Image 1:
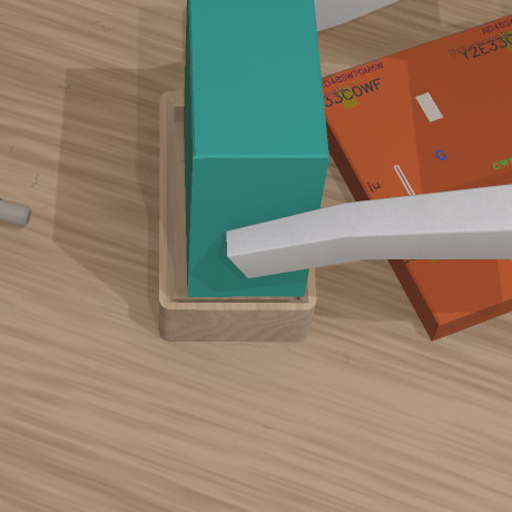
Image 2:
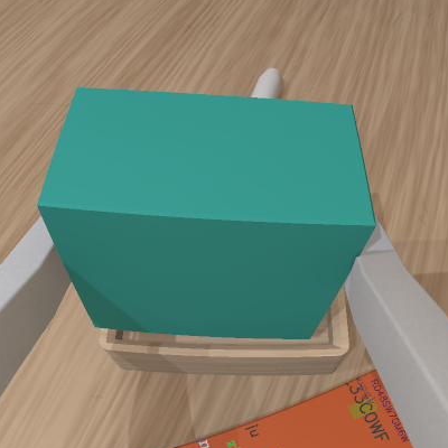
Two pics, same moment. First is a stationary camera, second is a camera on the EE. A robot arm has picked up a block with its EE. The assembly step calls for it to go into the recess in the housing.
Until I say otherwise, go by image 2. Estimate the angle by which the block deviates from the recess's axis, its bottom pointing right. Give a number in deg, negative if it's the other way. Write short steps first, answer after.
Bottom at x=204, y=287
50 mm back along its center line: x=208, y=182
If it were straight, that would be at x=186, y=182
The difference has a component of 22.1 px right
At about 4.9 px/mm, that's 22.1 / 4.9 = 4.5 mm
Its back end leans asin(4.5 / 50) = 5° that way, so its bottom points left
=> -5
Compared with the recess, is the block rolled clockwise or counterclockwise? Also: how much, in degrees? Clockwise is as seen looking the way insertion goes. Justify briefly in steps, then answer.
Across its bottom, its midline runs from x=104, y=279 to x=304, y=290
Matched to the recess, that would run from x=105, y=278 to x=304, y=291
So it's rolled about 1° counterclockwise
=> 1° counterclockwise
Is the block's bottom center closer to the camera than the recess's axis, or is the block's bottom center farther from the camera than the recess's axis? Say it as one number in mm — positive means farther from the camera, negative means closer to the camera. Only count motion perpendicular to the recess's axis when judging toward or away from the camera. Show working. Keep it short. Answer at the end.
Image 2: bottom at x=204, y=287, recess at x=224, y=289
Image 1: bottom at x=241, y=205, recess at x=235, y=195
Let g be the gap along the axis, d the offset away from image 2's camera, and s the offset to the right in image 2
s ≈ -5.7 mm
In image 2 it looks 1.0 mm out along the axis: 0.42 g + 0.91 d + 0.04 s = 1.0
In image 1 it looks -2.6 mm out along the axis: 0.51 g - 0.24 d + 0.82 s = -2.6
Solving: g = 3.9 mm, d = -0.4 mm
=> -0.4
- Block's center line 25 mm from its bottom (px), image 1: x=246, y=149
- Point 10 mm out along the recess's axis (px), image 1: x=237, y=176
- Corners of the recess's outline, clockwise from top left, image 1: x=174, y=102, x=291, y=103, x=300, y=296, x=174, y=295
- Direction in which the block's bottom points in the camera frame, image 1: [0.00, 0.54, 0.84]
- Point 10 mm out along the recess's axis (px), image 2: x=223, y=274
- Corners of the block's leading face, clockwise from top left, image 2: x=112, y=236, x=301, y=247, x=307, y=338, x=97, y=326
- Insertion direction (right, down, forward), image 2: [0.00, 0.68, 0.74]
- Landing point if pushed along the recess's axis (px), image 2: x=205, y=292
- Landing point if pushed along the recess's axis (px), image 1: x=240, y=212
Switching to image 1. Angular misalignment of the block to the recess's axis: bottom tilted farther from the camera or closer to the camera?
Closer
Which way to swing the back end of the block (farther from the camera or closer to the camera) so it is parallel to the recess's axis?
Closer
